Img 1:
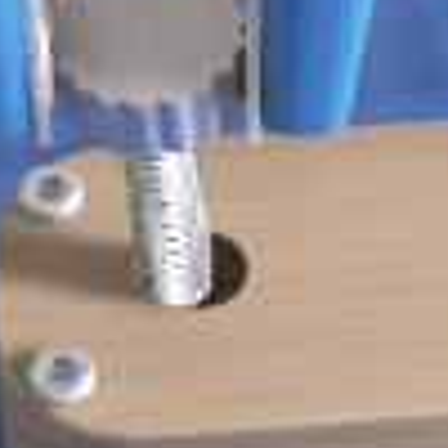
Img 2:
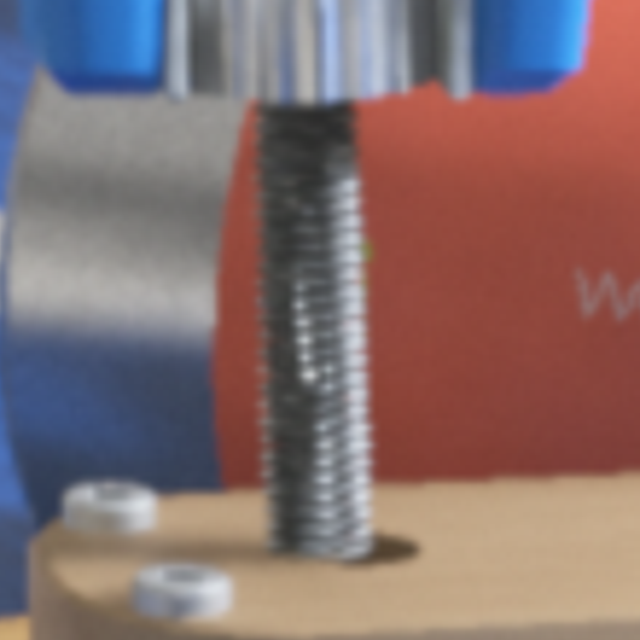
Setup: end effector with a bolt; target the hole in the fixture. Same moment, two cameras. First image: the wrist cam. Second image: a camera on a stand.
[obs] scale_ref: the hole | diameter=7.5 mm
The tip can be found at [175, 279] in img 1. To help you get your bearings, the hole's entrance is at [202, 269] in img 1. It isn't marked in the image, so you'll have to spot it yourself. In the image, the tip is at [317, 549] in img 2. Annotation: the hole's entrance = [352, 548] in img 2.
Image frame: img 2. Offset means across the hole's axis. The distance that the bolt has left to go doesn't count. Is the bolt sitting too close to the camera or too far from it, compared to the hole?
Too close
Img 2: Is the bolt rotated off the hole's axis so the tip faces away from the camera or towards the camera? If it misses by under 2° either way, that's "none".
none
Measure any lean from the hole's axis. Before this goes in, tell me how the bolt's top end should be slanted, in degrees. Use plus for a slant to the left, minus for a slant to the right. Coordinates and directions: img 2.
-3°
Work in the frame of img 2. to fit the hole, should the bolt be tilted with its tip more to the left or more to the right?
left
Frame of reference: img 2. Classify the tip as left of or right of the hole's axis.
Left
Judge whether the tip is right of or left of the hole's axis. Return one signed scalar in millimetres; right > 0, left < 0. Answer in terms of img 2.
-2
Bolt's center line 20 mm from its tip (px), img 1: [158, 129]
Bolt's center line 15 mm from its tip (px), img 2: [310, 280]
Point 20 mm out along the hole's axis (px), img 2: [360, 190]
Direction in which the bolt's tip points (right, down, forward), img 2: [0.02, 0.97, 0.23]
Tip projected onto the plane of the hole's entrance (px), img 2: [317, 554]
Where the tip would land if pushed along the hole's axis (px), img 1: [175, 280]
